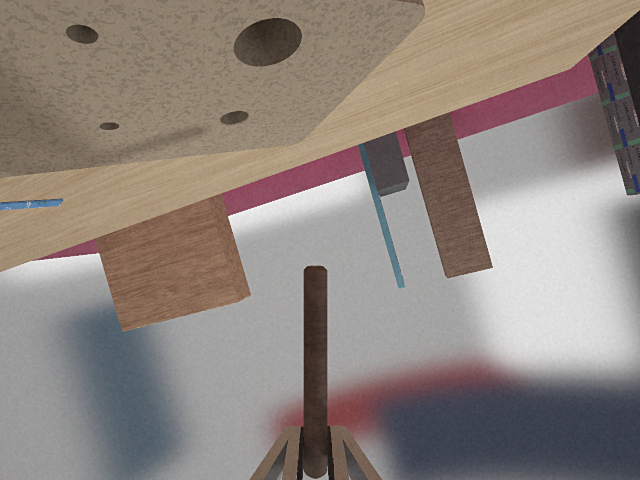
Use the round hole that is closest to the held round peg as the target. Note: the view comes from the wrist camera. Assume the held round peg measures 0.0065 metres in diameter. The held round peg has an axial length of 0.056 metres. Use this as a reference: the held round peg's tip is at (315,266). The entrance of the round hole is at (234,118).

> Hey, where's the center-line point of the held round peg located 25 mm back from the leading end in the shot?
(315,358)
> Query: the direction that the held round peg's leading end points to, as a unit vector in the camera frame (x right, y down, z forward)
[0.00, -1.00, 0.00]
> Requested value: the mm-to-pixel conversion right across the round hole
3.8
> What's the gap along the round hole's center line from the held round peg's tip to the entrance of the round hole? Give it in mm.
44.2 mm
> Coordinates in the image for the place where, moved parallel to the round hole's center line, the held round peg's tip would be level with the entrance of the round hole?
(269,108)
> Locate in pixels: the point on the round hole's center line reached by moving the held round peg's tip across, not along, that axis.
(280,276)
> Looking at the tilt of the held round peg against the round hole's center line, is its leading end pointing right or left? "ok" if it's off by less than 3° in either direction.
right
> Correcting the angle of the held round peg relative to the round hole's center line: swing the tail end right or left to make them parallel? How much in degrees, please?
16.0° right
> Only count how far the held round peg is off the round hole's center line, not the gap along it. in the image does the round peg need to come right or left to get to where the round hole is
left
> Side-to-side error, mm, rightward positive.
9.8 mm
